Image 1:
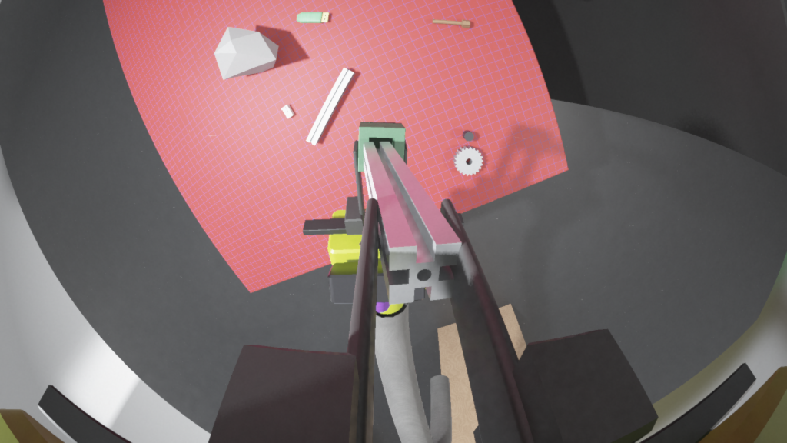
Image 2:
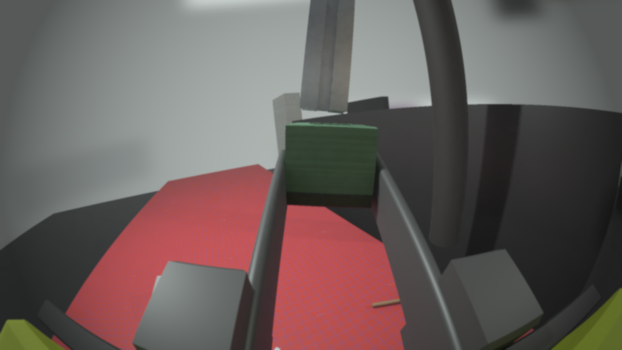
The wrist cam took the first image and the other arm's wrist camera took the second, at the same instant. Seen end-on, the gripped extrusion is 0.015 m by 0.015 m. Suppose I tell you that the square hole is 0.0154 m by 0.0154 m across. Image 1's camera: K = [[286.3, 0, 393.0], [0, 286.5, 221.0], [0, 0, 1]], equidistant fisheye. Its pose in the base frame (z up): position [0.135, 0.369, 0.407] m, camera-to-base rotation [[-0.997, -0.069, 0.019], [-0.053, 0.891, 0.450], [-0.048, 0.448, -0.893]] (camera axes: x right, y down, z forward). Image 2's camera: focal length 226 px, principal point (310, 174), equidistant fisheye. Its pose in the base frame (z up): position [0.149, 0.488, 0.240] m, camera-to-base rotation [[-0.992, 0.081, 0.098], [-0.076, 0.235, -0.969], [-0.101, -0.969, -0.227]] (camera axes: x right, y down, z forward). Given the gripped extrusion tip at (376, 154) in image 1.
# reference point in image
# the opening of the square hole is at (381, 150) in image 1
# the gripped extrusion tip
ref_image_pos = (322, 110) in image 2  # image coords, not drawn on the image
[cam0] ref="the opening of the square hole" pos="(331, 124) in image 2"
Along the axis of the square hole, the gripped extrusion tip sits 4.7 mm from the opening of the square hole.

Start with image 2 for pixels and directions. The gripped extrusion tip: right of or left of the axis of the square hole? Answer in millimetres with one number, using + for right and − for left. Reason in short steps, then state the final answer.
Tip at (322, 110), square hole at (331, 124)
Gap along the axis ≈ 4.7 mm
Pushed straight in, it lands at (322, 123)
Its miss has a component of 8.8 px left
Scale that way ≈ 2.85 px/mm
Offset = 8.8 / 2.85 = 3.1 mm
Final answer: -3.1
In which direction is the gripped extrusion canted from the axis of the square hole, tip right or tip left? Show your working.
Tip at (322, 110)
30 mm back along its center line: (330, 30)
If it were straight, that would be at (324, 29)
The difference has a component of 5.5 px right
At about 2.81 px/mm, that's 5.5 / 2.81 = 2.0 mm
Its tail end leans asin(2.0 / 30) = 4° that way, so its tip points left
Final answer: left
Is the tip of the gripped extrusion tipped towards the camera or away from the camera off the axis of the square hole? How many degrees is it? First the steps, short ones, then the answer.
If it were straight, the gripped extrusion would be seen about 92° from end-on
It's seen about 94° from end-on
Its tail end leans 94 - 92 = 2° away from the camera, so its tip points towards the camera
Final answer: 2° towards
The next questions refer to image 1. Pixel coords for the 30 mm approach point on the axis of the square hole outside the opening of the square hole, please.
(383, 163)
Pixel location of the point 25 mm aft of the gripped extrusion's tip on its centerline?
(380, 165)
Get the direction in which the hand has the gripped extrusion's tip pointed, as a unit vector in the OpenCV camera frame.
[-0.14, -0.43, 0.89]
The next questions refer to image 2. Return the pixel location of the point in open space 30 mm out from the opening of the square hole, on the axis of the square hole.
(333, 43)
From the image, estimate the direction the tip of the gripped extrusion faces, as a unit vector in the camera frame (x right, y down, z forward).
[-0.09, 0.97, 0.22]
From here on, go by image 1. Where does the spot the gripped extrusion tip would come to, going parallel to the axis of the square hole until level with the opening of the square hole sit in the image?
(376, 152)
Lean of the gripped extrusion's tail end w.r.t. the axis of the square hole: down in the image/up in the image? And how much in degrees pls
1° up
